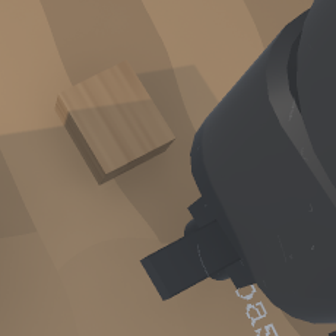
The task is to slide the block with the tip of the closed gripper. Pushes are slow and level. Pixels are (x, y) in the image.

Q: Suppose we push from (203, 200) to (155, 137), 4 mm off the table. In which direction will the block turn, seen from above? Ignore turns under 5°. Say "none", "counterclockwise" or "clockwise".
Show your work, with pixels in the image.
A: In the image, it goes mostly up.
The center of mass is at (112, 123).
The push's line passes right of the center of mass.
Pushing up, right of the center of mass, turns it counterclockwise.
Answer: counterclockwise
